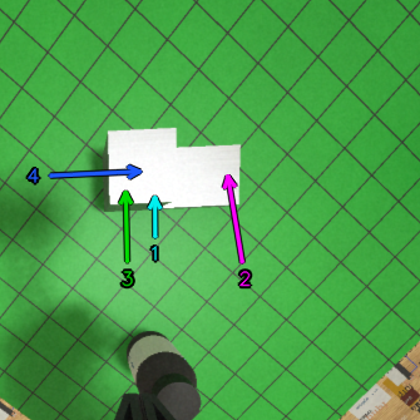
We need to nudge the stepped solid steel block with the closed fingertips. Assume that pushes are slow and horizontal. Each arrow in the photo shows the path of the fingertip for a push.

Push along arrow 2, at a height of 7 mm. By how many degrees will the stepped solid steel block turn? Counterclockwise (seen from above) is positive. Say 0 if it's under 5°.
21

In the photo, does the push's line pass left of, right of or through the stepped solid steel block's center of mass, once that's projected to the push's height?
Right of it

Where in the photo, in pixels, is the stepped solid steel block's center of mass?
(153, 177)

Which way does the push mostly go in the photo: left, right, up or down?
up

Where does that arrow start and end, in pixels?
From (242, 261) to (227, 176)
